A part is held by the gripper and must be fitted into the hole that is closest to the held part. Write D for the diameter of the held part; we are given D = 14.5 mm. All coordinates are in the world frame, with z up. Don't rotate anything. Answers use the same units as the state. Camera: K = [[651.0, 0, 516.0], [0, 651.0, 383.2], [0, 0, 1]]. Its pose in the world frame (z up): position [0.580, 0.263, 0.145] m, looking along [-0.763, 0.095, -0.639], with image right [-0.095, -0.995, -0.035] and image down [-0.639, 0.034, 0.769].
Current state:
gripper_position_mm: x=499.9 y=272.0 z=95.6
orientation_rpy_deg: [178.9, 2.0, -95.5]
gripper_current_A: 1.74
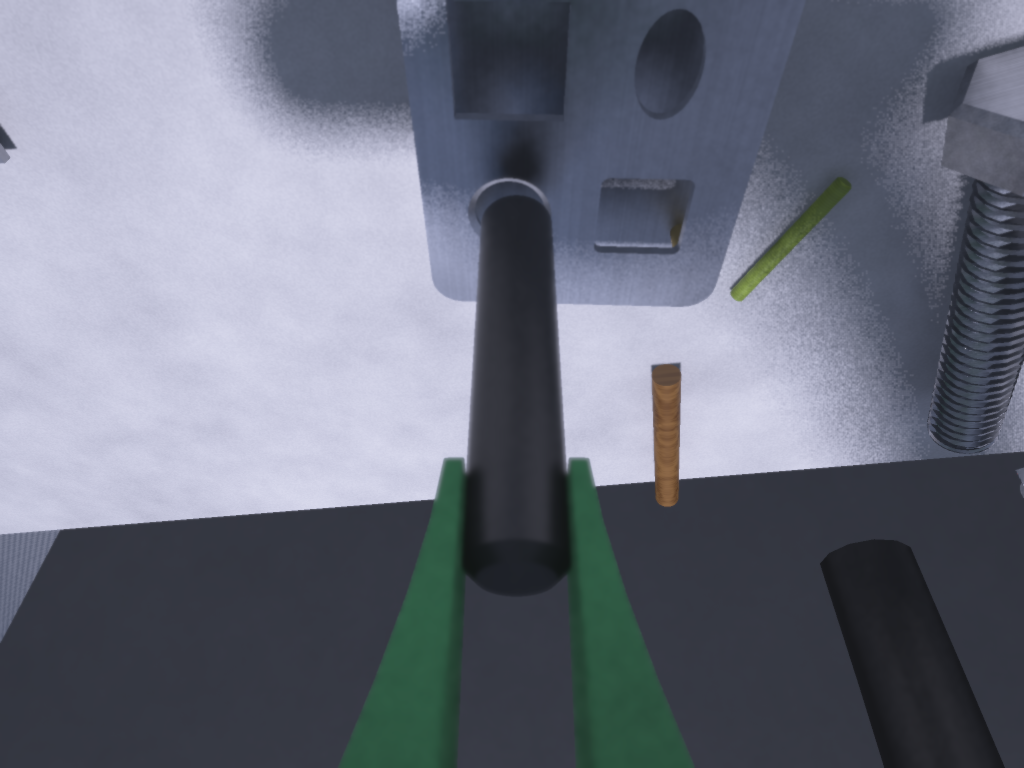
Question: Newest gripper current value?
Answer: 1.74 A

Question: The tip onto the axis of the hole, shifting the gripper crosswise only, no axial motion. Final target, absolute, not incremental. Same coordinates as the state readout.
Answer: x=495.6 y=274.2 z=95.6
